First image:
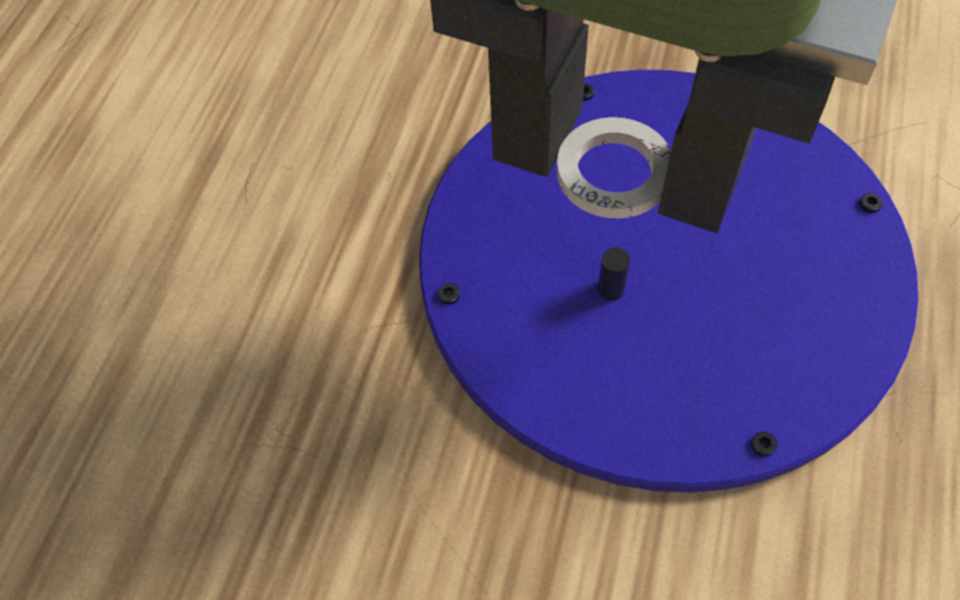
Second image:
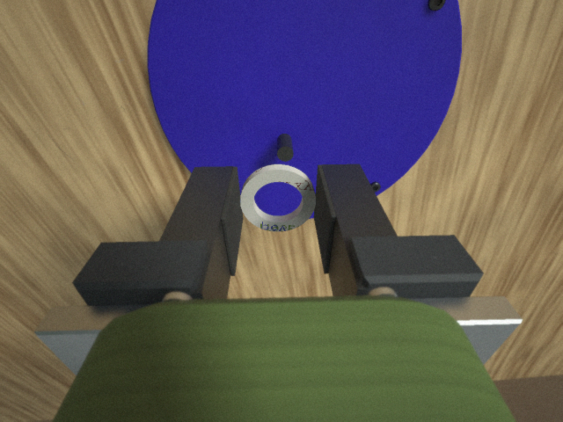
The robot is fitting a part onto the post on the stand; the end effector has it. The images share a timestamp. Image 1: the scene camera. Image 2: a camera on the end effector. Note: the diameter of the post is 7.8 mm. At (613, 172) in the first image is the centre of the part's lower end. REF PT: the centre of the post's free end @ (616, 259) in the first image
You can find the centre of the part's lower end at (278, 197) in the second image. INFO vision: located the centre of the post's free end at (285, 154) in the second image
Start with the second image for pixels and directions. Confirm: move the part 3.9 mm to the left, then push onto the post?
Not yet. That move goes the wrong way. Shift the part 3.9 mm to the right. Then slide it straight on.
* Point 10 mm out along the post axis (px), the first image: (619, 238)
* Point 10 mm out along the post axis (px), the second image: (286, 163)
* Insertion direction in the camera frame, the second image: [-0.02, -0.60, 0.80]
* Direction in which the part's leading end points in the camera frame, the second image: [-0.02, -0.60, 0.80]
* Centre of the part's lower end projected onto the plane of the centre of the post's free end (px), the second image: (277, 154)
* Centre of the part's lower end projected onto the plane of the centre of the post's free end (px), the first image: (602, 254)

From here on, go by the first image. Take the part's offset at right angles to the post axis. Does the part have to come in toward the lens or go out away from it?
in

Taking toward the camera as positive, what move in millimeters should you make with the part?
0.8 mm
